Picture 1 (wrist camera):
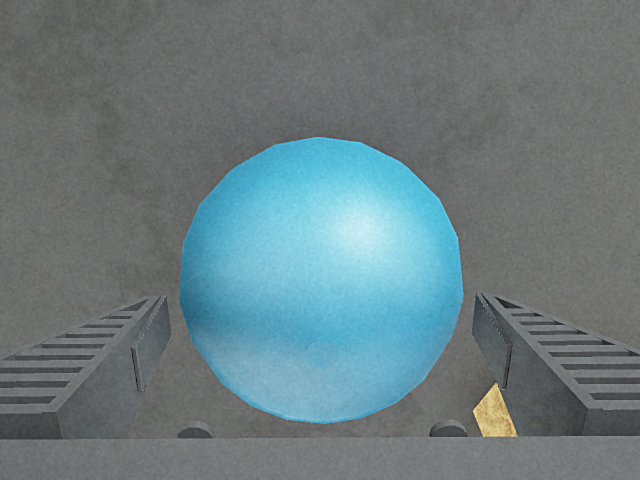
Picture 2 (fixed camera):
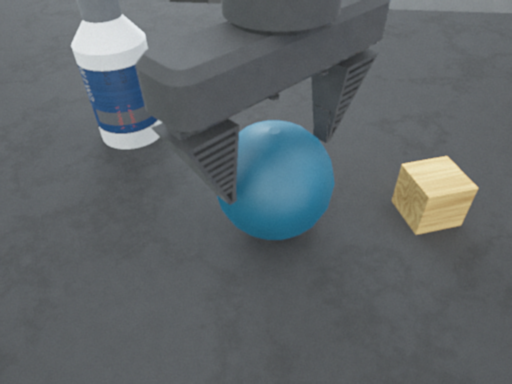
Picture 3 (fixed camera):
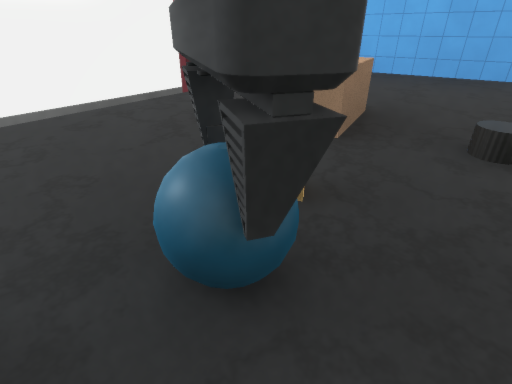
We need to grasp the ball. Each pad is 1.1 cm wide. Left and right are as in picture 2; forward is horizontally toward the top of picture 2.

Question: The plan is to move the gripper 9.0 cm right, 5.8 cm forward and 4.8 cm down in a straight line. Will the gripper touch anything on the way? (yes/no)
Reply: yes
